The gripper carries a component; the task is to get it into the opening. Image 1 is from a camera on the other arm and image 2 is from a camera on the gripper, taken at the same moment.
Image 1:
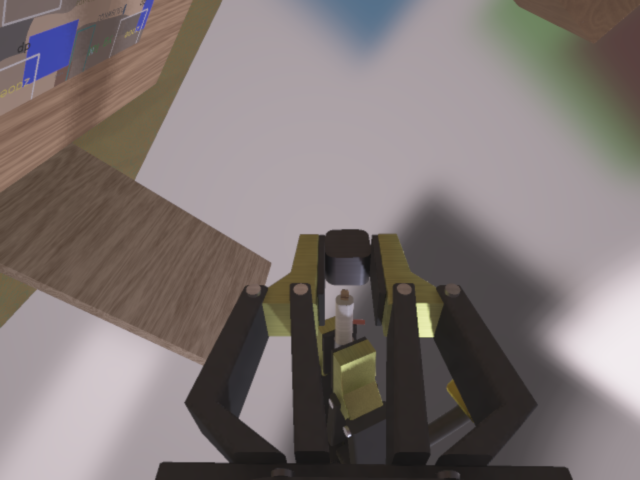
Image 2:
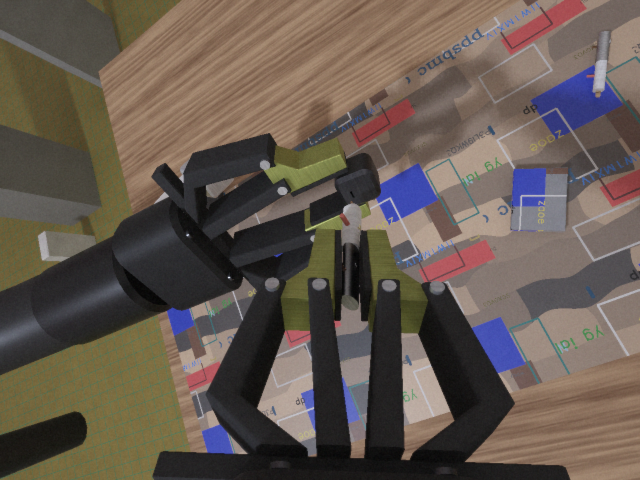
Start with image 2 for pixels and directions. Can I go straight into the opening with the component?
Not yet. Tilt the component's rear end 3° right, pivoting on its leading end. Twist it 3° clockwise, as seen from its rear end. Then push it straight in.

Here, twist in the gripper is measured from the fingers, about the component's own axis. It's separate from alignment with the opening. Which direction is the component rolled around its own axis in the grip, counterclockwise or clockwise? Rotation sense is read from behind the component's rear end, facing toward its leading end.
Counterclockwise
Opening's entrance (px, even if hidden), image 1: (345, 278)
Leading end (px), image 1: (344, 289)
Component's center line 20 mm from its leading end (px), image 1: (344, 323)
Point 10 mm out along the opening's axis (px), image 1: (344, 295)
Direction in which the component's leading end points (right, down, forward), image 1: [-0.02, -0.84, -0.55]
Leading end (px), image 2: (352, 202)
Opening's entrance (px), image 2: (352, 194)
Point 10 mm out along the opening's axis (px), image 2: (352, 207)
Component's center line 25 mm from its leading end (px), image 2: (351, 240)
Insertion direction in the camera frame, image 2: [0.04, -0.67, 0.74]
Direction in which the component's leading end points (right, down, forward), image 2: [0.08, -0.69, 0.72]
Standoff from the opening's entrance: 6.3 mm
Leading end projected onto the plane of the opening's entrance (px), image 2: (352, 194)
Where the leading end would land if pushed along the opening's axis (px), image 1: (345, 278)

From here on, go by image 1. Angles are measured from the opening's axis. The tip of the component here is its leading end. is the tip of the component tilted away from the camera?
yes
